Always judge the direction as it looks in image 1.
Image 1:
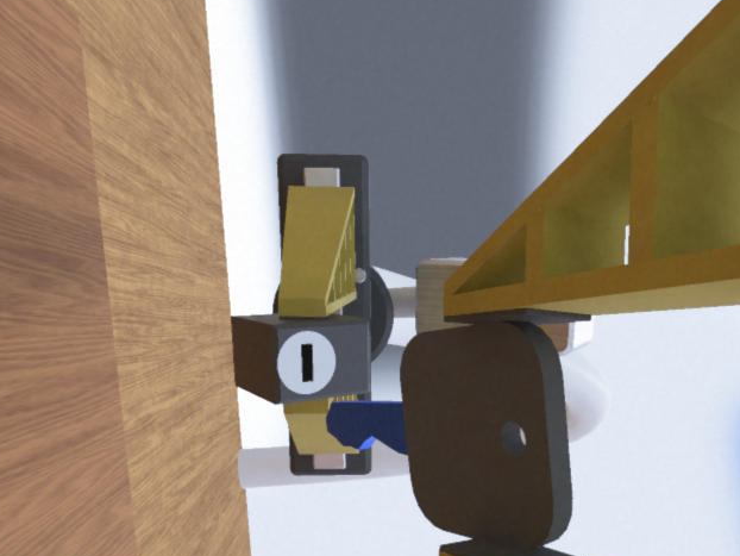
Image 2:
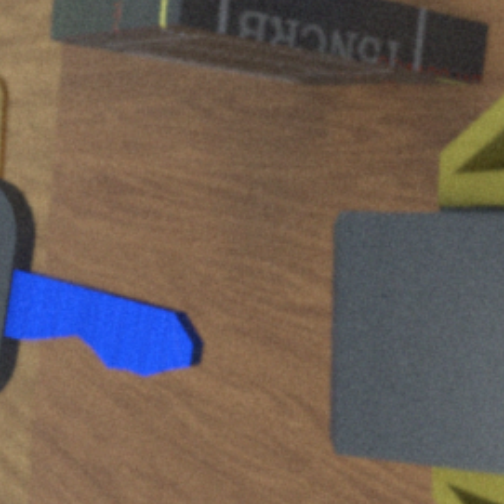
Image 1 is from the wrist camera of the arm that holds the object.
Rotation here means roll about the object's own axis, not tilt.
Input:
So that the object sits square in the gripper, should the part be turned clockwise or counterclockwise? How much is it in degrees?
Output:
7° clockwise
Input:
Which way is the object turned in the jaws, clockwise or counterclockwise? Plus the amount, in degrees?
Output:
7° counterclockwise
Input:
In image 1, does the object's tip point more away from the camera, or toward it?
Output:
Away
